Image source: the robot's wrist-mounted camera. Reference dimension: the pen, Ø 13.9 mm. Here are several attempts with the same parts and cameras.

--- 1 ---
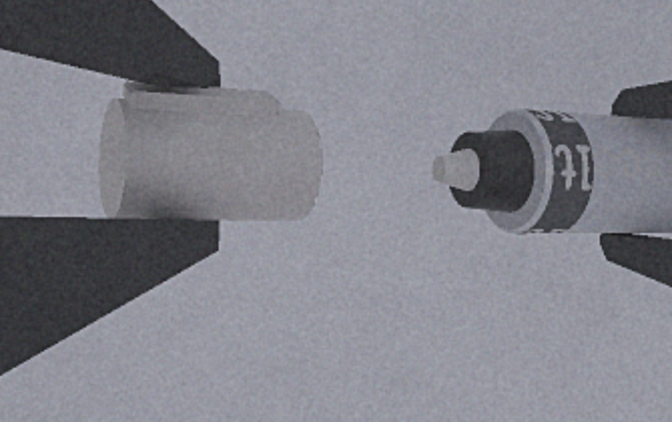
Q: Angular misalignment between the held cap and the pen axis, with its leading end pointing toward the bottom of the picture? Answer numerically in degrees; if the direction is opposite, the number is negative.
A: 0
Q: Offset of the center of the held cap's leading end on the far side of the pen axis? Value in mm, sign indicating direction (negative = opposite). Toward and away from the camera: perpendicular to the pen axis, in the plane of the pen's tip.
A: 6.9
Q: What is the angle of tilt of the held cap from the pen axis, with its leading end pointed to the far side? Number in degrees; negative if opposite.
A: 0
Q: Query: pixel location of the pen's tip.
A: [438, 169]

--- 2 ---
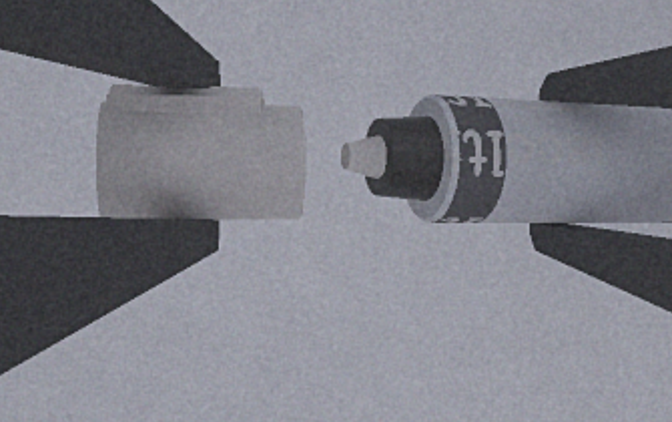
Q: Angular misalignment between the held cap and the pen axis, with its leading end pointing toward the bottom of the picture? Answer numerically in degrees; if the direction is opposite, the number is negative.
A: -1
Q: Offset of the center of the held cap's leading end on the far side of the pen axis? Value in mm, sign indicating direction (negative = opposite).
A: -2.4
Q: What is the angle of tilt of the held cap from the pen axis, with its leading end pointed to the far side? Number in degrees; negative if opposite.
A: -13
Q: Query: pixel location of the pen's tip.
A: [345, 156]

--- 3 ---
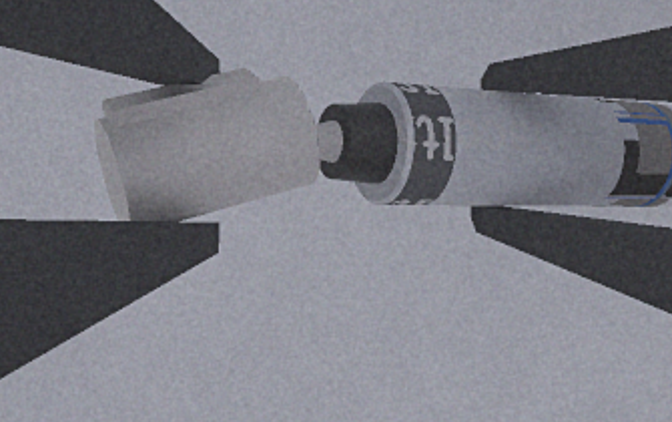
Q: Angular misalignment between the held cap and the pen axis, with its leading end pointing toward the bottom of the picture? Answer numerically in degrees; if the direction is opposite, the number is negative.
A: -16
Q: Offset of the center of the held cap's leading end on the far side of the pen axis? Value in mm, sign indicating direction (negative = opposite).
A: -5.4
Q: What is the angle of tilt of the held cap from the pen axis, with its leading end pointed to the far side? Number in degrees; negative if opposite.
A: -7
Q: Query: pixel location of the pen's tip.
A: [302, 140]

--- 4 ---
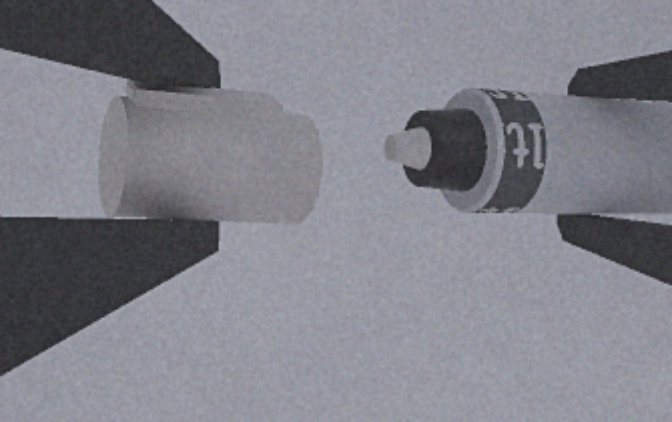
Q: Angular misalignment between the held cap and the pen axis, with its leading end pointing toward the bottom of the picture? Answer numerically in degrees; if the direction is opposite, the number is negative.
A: 2
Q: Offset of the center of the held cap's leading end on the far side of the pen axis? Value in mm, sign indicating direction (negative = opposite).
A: 3.9
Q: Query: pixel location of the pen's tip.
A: [390, 147]

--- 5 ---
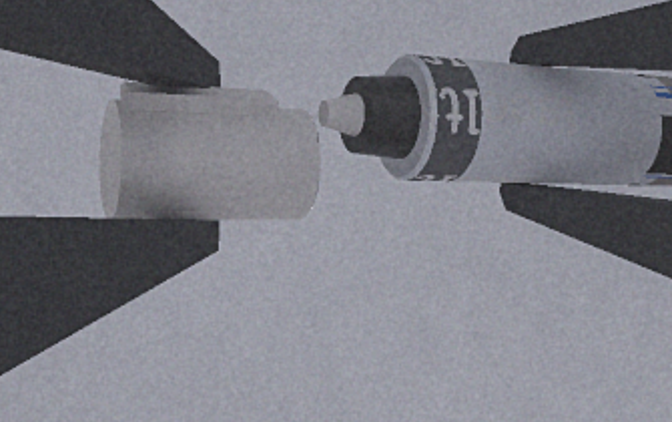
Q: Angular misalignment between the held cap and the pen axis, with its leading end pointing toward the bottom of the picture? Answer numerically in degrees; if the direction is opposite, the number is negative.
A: 0
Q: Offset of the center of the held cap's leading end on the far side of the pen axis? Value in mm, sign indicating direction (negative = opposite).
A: -1.4
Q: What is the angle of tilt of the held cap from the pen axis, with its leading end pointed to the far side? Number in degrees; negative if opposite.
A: -2
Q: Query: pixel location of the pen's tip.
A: [323, 113]

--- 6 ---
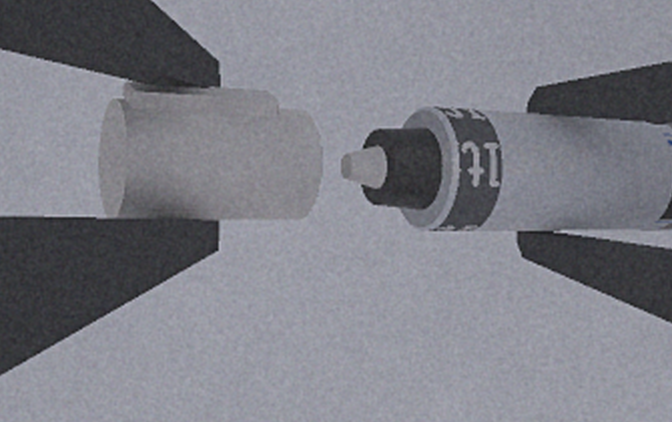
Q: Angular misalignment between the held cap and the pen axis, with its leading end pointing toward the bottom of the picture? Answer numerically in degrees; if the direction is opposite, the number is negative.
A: 0
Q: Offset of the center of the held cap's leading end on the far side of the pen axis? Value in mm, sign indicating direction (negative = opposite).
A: 0.0
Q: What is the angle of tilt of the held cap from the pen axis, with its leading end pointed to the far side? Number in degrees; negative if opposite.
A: 0
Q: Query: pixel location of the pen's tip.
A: [346, 166]

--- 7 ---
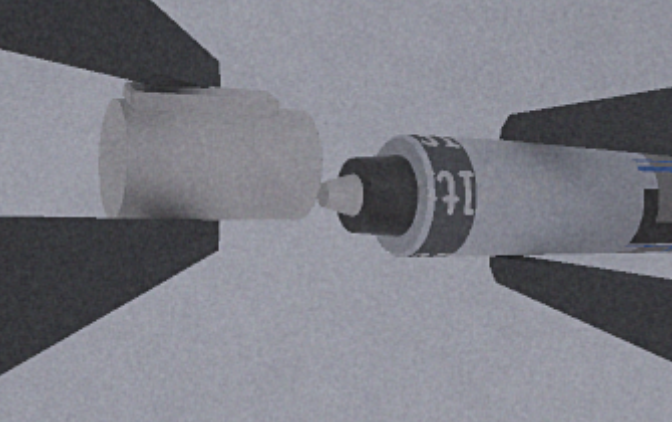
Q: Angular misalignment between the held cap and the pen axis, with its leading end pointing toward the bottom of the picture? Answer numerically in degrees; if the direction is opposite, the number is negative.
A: 0
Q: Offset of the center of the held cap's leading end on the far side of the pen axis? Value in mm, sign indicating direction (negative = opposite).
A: -2.8
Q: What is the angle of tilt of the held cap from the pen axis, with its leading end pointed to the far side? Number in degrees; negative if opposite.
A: -2
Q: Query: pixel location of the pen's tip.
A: [322, 194]

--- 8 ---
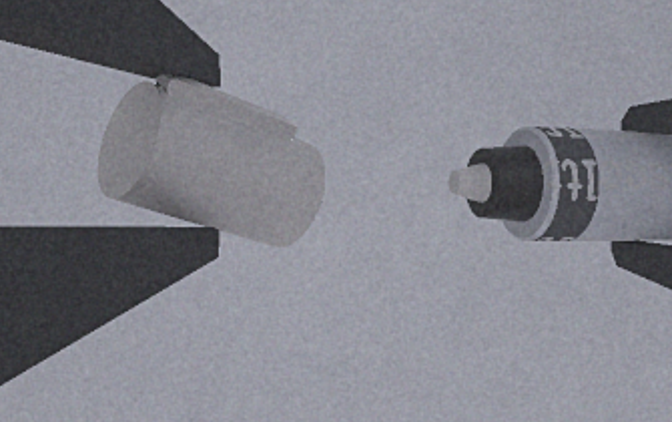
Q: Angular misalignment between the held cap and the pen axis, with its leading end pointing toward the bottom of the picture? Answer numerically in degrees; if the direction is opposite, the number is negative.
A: 15
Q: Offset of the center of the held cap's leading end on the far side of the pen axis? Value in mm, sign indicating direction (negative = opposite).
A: -3.5
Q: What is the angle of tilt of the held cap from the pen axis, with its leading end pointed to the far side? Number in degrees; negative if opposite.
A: 16
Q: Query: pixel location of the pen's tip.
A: [454, 182]
